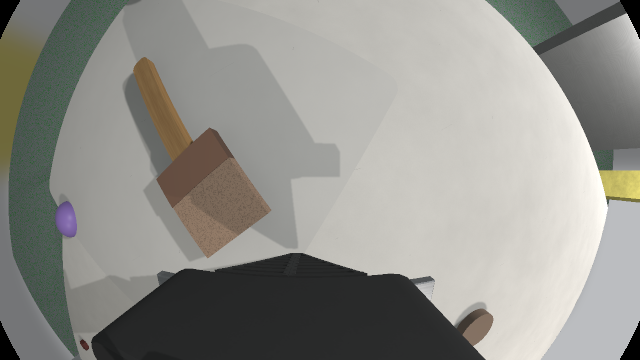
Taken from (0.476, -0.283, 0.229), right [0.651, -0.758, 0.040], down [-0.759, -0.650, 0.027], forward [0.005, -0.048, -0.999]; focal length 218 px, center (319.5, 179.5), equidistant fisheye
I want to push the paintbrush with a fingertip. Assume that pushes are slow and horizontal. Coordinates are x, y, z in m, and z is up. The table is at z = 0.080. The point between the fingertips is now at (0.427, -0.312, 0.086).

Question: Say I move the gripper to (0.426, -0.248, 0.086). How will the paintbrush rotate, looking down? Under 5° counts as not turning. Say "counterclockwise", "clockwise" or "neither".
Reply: neither
